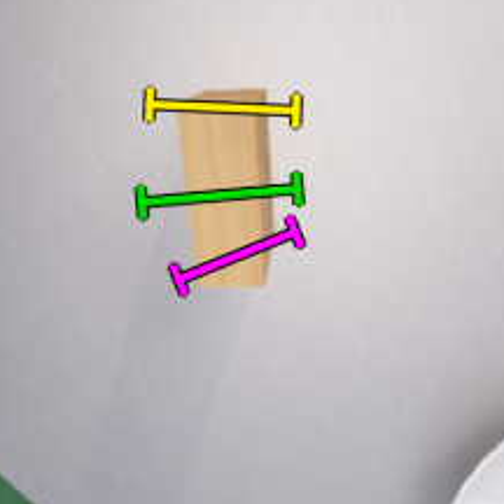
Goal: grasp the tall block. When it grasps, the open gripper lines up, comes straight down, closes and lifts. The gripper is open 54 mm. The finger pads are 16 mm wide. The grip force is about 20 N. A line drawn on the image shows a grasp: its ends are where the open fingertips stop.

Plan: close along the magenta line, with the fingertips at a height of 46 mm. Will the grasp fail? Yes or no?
No
